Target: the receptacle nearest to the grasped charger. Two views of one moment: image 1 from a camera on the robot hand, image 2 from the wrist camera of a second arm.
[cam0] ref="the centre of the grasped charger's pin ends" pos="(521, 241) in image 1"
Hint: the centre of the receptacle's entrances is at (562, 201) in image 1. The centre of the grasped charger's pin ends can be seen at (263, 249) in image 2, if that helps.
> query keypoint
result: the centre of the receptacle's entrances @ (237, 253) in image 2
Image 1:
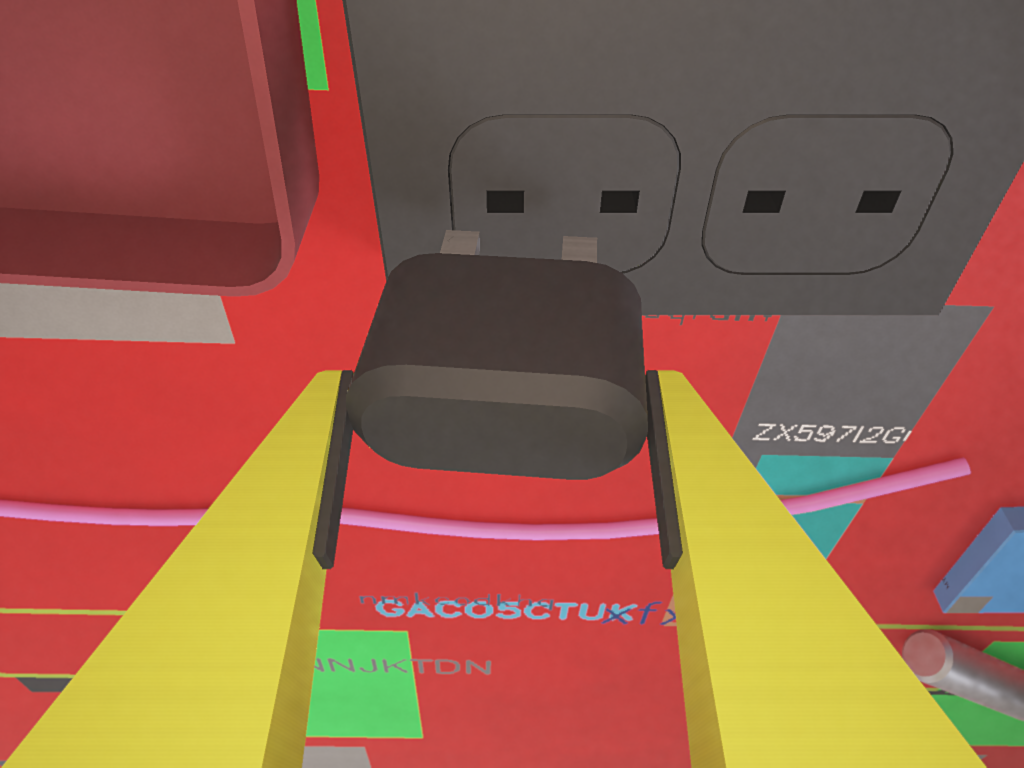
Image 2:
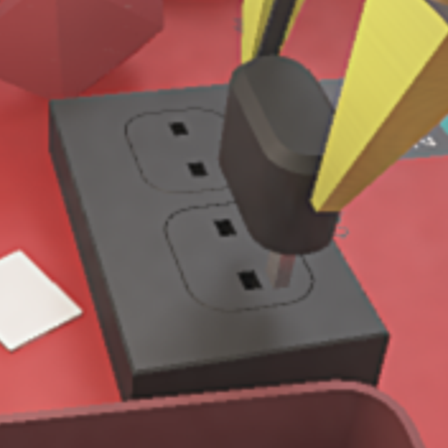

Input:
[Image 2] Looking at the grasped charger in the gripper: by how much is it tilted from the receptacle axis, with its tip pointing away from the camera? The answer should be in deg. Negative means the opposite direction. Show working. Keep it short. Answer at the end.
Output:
Tip at (263, 249)
30 mm back along its center line: (280, 164)
If it were straight, that would be at (276, 157)
The difference has a component of 5.9 px closer to the camera
At about 2.37 px/mm, that's 5.9 / 2.37 = 2.5 mm
Its back end leans asin(2.5 / 30) = 5° that way, so its tip points farther from the camera
Answer: 5

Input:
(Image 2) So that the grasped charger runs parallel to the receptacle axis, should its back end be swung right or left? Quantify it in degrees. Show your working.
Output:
Tip at (263, 249)
30 mm back along its center line: (280, 164)
If it were straight, that would be at (276, 157)
The difference has a component of 4.5 px right
At about 4.11 px/mm, that's 4.5 / 4.11 = 1.1 mm
Its back end leans asin(1.1 / 30) = 2° that way, so its tip points left
Answer: 2 degrees left

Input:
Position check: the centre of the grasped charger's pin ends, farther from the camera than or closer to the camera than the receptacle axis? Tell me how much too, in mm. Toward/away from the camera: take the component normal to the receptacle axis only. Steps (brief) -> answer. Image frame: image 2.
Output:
Image 2: tip at (263, 249), receptacle at (237, 253)
Image 1: tip at (521, 241), receptacle at (562, 201)
Let g be the gap along the axis, d the offset away from image 2's camera, and s the offset to the right in image 2
s ≈ 6.8 mm
In image 2 it looks 1.9 mm out along the axis: 0.76 g + 0.65 d - 0.01 s = 1.9
In image 1 it looks -8.4 mm across the axis (right is positive): 0.86 d - 0.51 s = -8.4
Solving: g = 7.5 mm, d = -5.7 mm
Answer: 5.7 mm closer

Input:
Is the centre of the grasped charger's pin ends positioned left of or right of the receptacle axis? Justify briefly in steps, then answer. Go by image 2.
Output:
Tip at (263, 249), receptacle at (237, 253)
Gap along the axis ≈ 7.5 mm
Pushed straight in, it lands at (260, 270)
Its miss has a component of 25.2 px right
Scale that way ≈ 3.73 px/mm
Offset = 25.2 / 3.73 = 6.8 mm
Answer: right

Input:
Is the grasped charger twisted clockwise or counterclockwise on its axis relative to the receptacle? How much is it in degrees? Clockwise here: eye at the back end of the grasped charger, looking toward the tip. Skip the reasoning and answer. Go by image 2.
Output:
0 degrees
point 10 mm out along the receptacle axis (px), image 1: (565, 231)
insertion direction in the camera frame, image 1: [0.00, -0.71, 0.70]
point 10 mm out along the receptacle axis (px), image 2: (240, 225)
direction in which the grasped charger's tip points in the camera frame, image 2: [-0.06, 0.74, 0.66]
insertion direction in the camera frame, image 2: [-0.04, 0.80, 0.60]
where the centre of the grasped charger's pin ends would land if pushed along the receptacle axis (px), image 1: (521, 219)

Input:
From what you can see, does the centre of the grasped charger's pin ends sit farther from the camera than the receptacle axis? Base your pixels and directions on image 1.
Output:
yes
